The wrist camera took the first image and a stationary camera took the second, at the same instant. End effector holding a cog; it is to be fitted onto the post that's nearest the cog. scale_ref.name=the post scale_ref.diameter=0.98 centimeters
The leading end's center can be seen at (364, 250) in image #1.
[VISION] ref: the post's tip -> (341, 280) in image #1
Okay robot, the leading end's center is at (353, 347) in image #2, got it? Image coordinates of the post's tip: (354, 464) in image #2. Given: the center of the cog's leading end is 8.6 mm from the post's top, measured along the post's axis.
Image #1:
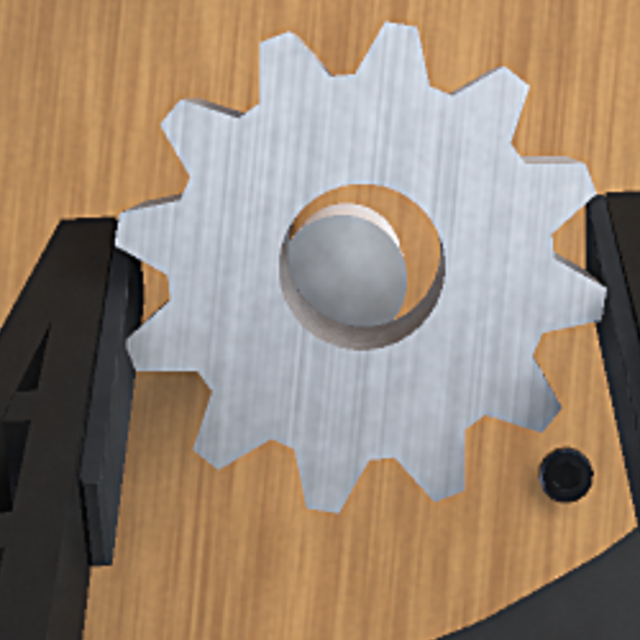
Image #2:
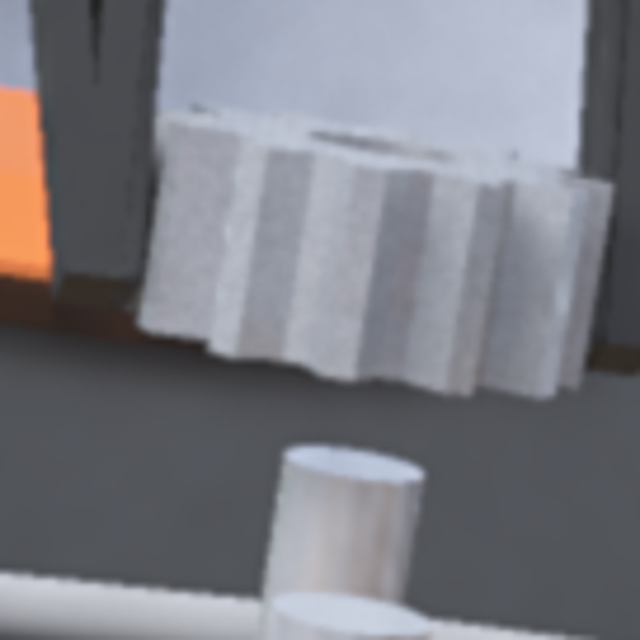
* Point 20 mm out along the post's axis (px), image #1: (338, 298)
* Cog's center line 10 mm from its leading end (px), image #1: (362, 261)
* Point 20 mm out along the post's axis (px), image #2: (399, 183)
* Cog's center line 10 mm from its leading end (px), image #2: (376, 205)
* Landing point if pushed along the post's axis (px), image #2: (333, 468)
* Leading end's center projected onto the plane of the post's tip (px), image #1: (364, 245)

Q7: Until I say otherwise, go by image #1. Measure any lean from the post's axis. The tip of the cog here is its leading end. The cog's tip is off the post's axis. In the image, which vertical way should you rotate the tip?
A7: Down

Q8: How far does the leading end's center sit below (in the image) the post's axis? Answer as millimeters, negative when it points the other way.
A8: -2.6

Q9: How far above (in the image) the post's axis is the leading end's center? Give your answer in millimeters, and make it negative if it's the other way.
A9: 2.6

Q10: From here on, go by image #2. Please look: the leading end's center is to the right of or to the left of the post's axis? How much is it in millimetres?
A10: Left, 1.4 mm
